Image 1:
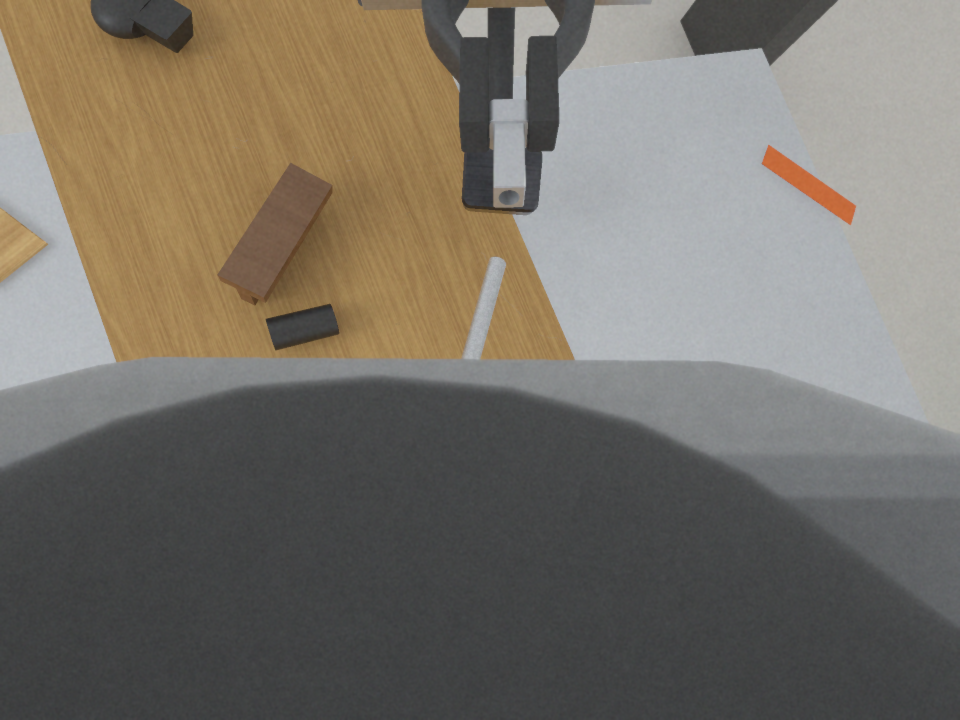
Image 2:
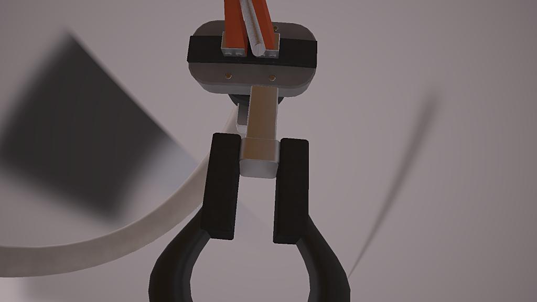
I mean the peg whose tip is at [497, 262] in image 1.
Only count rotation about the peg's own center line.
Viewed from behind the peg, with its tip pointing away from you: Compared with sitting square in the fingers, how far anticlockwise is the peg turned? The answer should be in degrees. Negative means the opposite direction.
4
